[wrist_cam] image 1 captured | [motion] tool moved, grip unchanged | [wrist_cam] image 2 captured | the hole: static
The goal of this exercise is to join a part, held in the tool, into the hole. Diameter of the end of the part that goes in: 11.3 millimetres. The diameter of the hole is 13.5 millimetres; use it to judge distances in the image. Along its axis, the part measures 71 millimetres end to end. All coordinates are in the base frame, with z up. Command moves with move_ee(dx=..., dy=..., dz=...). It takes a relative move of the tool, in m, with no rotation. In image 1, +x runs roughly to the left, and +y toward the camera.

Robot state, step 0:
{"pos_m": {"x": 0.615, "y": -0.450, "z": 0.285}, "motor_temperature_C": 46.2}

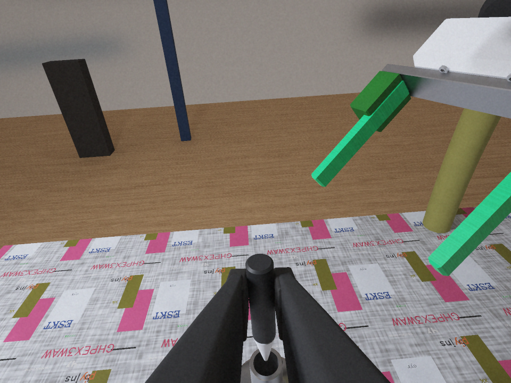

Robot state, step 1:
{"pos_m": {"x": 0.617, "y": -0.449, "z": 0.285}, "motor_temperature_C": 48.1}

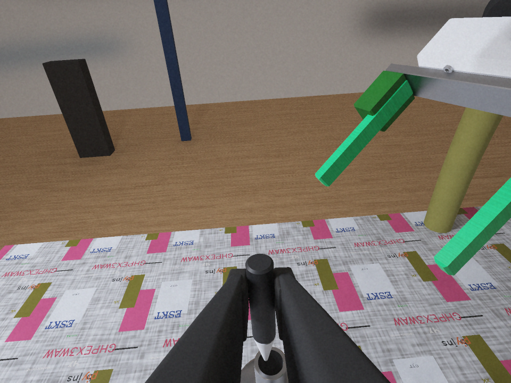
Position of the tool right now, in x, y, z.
{"x": 0.617, "y": -0.449, "z": 0.285}
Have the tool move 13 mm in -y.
move_ee(dx=0.000, dy=-0.013, dz=0.000)
